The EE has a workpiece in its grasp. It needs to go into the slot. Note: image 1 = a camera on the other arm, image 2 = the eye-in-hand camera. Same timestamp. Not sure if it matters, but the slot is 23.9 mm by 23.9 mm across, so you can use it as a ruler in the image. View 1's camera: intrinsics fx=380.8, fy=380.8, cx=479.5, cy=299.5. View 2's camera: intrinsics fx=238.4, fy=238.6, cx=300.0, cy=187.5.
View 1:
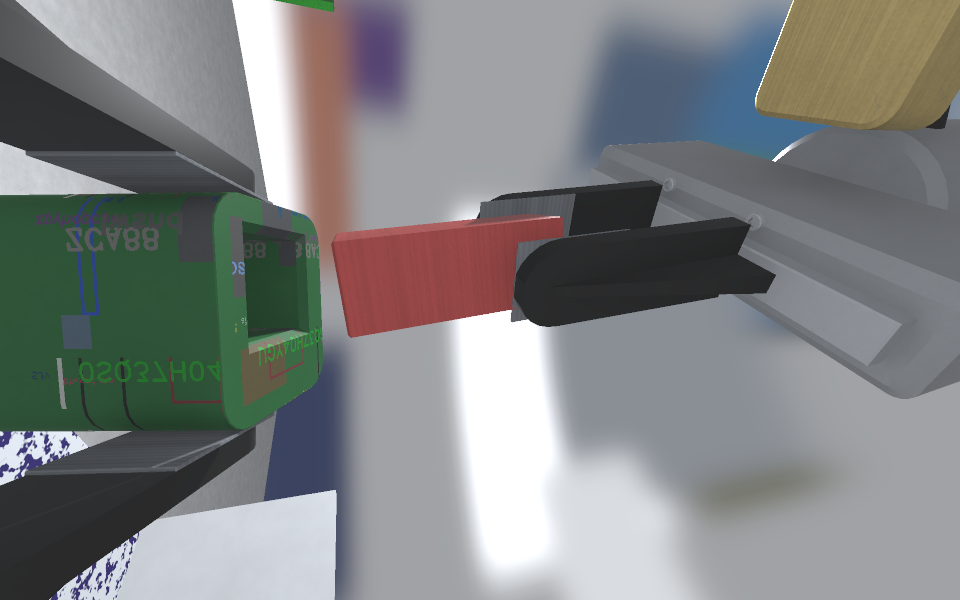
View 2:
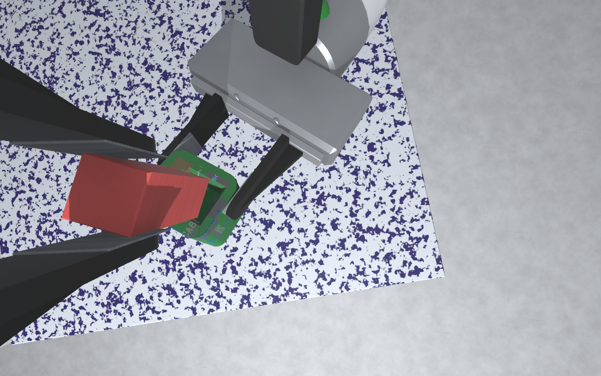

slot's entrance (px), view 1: (281, 286)
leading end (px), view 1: (341, 281)
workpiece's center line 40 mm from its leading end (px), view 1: (491, 261)
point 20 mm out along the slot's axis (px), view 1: (362, 285)
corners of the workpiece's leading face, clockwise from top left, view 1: (335, 235), (348, 310), (347, 335), (331, 244)
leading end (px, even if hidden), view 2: (184, 192)
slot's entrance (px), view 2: (194, 195)
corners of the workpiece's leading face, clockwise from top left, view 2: (171, 168), (208, 179), (197, 216), (160, 205)
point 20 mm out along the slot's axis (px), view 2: (181, 184)
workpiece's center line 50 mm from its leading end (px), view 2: (120, 194)
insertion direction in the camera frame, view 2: [-0.07, 0.32, 0.94]
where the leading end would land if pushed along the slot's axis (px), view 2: (193, 199)
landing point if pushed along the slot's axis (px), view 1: (285, 282)
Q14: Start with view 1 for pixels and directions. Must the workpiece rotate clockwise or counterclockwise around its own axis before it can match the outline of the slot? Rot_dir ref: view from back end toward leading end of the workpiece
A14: clockwise
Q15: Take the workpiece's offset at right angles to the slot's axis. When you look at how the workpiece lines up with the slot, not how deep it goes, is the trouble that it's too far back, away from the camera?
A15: Yes
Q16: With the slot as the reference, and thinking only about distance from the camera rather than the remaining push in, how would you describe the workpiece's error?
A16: Further from the camera than the target
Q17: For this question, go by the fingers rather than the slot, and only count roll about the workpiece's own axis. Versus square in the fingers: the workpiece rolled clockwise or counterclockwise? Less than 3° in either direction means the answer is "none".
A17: clockwise
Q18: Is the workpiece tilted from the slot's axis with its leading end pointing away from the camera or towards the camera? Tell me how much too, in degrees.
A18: towards, 17°
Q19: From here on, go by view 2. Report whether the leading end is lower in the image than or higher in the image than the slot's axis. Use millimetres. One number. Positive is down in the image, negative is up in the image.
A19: 2
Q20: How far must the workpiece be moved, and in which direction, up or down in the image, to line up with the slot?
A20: 2 mm up
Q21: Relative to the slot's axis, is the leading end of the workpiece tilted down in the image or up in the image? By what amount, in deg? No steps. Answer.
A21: up, 19°
